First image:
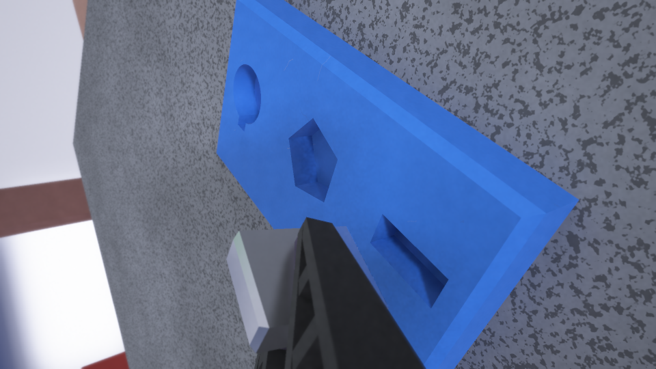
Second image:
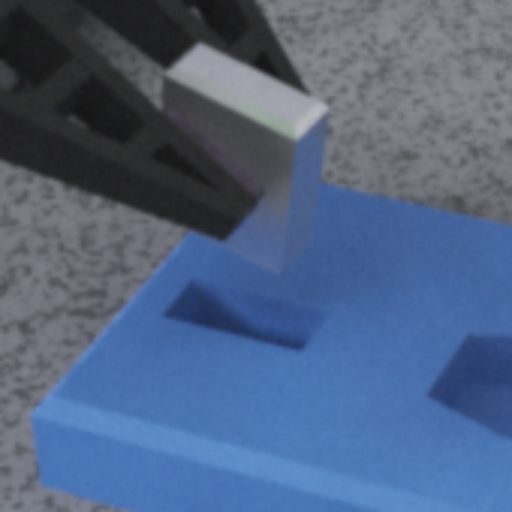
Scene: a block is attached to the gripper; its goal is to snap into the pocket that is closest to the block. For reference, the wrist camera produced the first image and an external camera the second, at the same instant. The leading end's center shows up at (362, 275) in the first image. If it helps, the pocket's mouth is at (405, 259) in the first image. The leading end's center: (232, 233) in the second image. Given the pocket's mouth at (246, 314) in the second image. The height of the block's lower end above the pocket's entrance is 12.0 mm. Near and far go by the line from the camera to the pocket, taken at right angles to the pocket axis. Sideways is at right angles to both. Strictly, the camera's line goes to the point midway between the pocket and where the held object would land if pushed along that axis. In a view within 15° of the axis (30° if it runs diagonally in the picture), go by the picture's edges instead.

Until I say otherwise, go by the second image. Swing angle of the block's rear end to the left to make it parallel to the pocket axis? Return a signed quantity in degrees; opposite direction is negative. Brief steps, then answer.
Leading end at (232, 233)
20 mm back along its center line: (245, 98)
If it were straight, that would be at (220, 81)
The difference has a component of 23.7 px to the right
At about 9.22 px/mm, that's 23.7 / 9.22 = 2.6 mm
Its rear end leans asin(2.6 / 20) = 7° that way, so its leading end points to the left
Answer: +7
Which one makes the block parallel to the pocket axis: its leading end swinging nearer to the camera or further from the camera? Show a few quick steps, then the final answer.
If it were straight, the block would be seen about 56° from end-on
It's seen about 47° from end-on
Its rear end leans 56 - 47 = 9° nearer to the camera, so its leading end points further from the camera
Answer: nearer
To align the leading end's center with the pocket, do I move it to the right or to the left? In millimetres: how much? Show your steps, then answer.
Leading end at (232, 233), pocket at (246, 314)
Gap along the axis ≈ 12.0 mm
Pushed straight in, it lands at (239, 318)
Its miss has a component of 6.5 px to the left
Scale that way ≈ 8.48 px/mm
Offset = 6.5 / 8.48 = 0.8 mm
Answer: right, 0.8 mm
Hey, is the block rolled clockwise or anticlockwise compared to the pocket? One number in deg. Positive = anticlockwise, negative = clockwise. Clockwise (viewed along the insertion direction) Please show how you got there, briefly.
Across its leading end, its midline runs from (177, 205) to (289, 262)
Matched to the pocket, that would run from (173, 209) to (292, 258)
So it's rolled about 7° clockwise
Answer: -7
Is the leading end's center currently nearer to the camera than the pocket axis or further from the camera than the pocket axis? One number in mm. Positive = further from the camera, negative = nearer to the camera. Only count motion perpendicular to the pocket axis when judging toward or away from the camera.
-0.6
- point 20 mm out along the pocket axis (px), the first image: (323, 291)
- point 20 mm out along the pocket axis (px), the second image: (234, 171)
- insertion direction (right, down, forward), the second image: [0.04, 0.74, 0.67]
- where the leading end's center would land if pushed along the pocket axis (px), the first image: (408, 257)
